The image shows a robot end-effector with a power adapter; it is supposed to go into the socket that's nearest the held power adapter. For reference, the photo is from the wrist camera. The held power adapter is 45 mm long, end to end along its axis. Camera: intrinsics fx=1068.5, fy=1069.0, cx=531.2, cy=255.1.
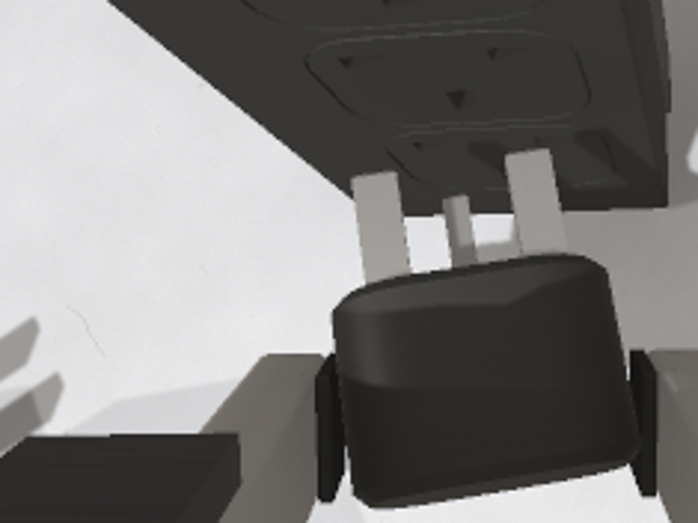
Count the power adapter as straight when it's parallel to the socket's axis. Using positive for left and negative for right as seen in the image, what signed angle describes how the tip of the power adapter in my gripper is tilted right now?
10.3°

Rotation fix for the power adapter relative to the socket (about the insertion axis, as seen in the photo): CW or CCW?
CCW

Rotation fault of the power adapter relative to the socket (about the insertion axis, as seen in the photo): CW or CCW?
CW

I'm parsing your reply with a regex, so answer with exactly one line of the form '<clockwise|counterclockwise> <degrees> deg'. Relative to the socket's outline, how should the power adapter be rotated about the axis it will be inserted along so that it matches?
counterclockwise 12.4 deg

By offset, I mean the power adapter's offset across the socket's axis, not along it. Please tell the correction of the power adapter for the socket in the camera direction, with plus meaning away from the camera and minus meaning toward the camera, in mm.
-3 mm

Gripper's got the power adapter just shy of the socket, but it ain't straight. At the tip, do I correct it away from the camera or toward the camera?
Toward

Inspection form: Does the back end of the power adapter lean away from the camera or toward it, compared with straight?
The back end leans 3.2° toward the camera.

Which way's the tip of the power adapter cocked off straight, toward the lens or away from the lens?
Away
